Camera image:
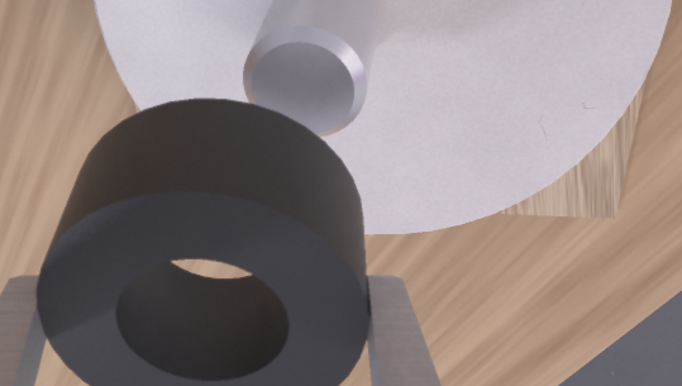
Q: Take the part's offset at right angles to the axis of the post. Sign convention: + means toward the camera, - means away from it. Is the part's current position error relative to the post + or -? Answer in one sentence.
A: The error is -.

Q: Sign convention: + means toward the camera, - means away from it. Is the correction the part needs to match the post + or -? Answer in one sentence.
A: The correction is +.

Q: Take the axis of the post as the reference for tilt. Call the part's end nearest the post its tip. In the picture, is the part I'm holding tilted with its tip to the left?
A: Yes

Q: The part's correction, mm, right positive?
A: 5.7 mm

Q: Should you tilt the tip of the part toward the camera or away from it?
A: toward

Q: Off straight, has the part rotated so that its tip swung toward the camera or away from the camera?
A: Away from the camera
